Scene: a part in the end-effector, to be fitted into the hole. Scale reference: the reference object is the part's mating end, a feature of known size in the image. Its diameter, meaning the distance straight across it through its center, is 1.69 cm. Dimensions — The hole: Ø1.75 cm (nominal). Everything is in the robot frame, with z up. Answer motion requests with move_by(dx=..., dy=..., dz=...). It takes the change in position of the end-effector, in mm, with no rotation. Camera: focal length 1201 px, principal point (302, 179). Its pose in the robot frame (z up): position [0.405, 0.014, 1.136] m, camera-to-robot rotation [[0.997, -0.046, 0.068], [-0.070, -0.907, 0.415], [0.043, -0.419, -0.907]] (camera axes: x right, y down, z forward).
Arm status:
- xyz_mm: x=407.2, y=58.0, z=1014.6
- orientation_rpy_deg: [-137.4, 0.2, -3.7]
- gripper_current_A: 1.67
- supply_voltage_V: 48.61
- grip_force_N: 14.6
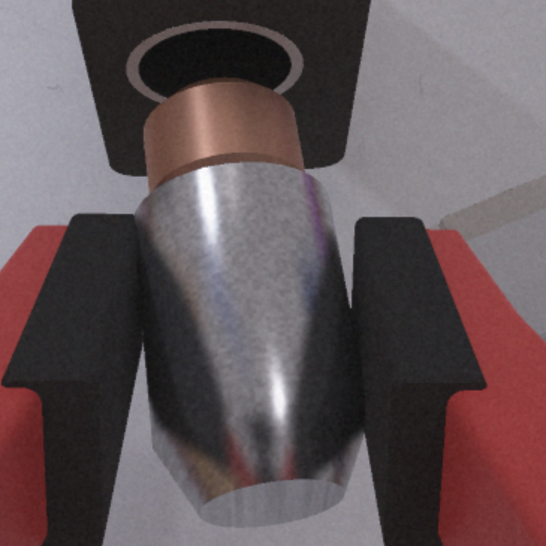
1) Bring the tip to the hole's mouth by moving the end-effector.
move_by(dx=0.0, dy=5.3, dz=0.0)

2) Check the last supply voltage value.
48.61 V
